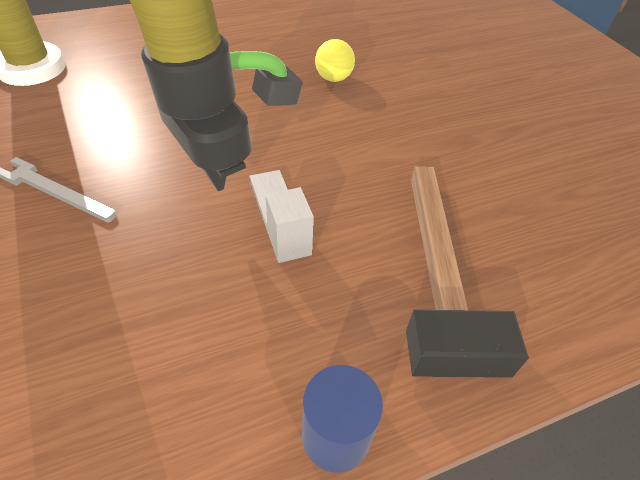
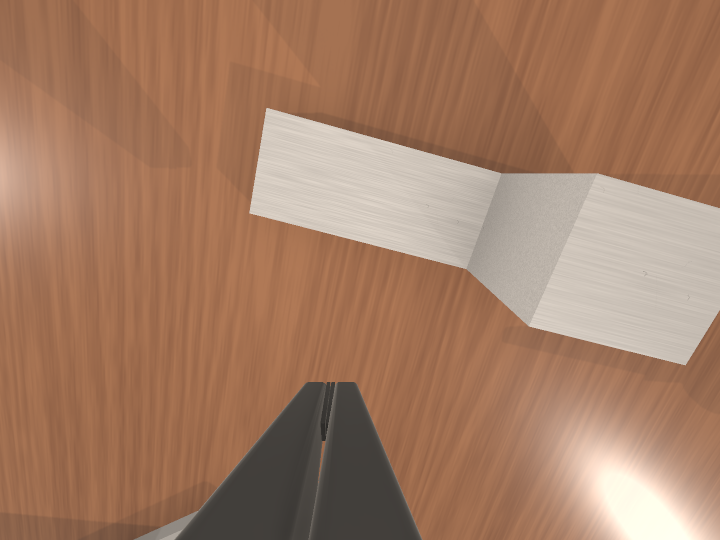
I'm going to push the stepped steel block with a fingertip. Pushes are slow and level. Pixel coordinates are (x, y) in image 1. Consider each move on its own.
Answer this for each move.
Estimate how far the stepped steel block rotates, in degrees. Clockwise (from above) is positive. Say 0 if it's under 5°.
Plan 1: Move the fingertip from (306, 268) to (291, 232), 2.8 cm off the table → 0
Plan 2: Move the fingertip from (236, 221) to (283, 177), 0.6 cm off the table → 28
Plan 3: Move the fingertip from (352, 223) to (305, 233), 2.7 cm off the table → 17
